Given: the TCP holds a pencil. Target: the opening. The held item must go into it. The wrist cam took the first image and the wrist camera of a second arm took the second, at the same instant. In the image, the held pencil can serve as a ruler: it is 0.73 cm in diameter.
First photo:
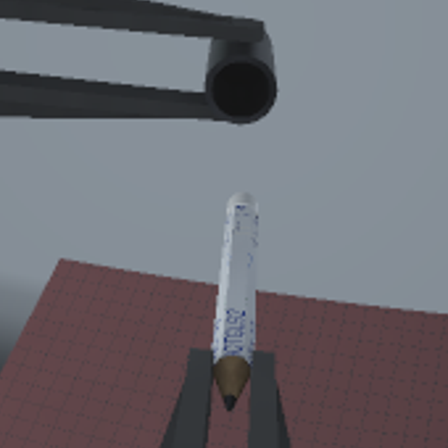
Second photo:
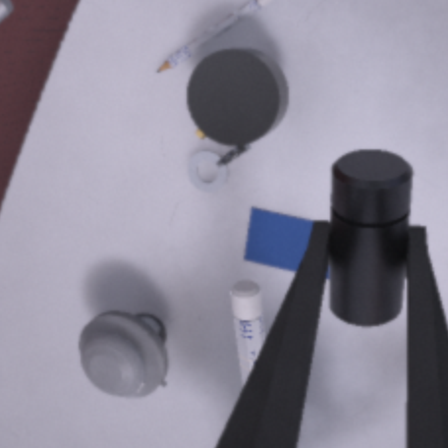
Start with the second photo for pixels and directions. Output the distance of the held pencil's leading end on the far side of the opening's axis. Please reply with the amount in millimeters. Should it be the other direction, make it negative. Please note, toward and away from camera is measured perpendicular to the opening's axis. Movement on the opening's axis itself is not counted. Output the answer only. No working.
7.0
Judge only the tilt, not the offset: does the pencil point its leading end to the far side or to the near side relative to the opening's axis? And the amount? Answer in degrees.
far side, 1.9°
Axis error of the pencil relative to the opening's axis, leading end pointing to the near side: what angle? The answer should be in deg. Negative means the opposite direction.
-1.9
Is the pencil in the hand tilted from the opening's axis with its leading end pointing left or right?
left
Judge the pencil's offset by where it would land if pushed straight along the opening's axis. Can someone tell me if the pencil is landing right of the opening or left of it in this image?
It's landing left of it.
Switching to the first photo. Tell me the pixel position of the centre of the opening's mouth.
(240, 90)
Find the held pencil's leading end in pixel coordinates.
(242, 205)
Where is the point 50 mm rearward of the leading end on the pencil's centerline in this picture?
(236, 301)
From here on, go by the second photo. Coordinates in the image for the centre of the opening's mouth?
(365, 303)
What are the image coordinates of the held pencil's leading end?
(244, 285)
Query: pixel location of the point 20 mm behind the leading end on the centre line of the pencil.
(252, 348)
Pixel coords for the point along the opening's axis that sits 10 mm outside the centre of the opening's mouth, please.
(364, 335)
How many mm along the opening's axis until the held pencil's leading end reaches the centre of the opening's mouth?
0.3 mm
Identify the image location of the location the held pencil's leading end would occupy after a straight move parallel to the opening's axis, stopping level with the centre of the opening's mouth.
(244, 284)
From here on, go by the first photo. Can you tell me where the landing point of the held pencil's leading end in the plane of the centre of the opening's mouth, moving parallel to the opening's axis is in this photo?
(242, 204)
